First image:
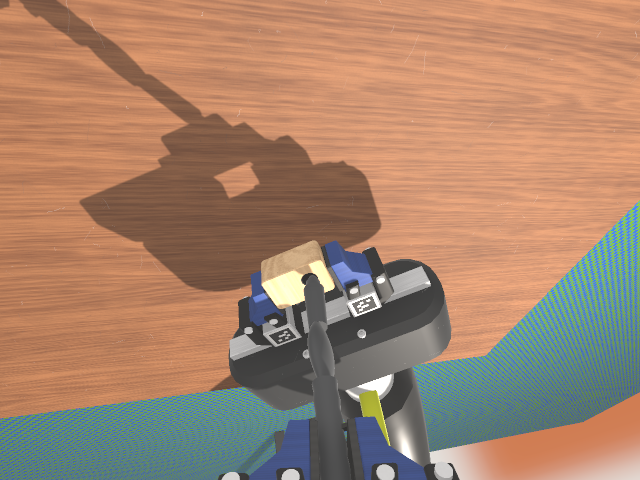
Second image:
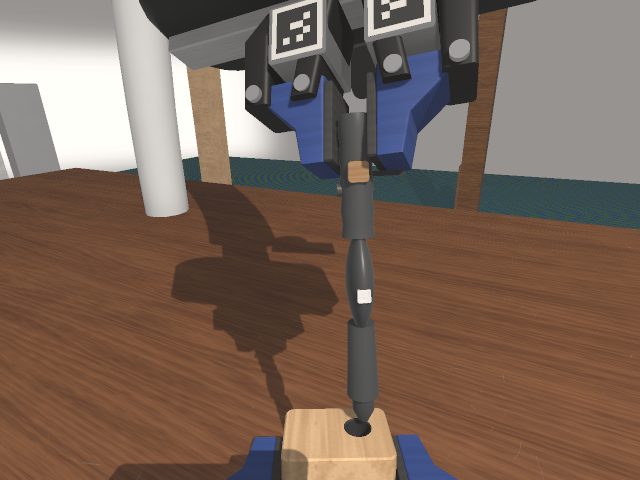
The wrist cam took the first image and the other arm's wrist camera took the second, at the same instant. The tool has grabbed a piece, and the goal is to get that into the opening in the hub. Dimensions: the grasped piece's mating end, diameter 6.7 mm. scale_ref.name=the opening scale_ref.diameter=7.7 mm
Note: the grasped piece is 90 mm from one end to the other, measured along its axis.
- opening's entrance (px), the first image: (309, 279)
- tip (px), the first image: (312, 277)
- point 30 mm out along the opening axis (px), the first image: (317, 326)
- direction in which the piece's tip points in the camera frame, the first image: [-0.09, -0.59, 0.80]
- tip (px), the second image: (363, 418)
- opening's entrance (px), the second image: (357, 427)
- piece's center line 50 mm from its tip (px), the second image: (358, 259)
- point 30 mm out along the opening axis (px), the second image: (359, 334)
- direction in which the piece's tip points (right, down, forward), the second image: [0.05, 0.99, 0.16]
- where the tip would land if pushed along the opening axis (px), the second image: (363, 423)
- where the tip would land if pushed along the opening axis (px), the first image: (312, 275)
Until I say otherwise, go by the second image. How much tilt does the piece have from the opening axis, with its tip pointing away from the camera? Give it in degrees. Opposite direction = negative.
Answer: -1
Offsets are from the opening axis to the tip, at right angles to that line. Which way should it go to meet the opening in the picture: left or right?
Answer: Left
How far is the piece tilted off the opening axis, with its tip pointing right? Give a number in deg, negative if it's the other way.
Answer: 3
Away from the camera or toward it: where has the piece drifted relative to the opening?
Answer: Away from it
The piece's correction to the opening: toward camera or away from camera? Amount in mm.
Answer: Toward camera, 2.1 mm.
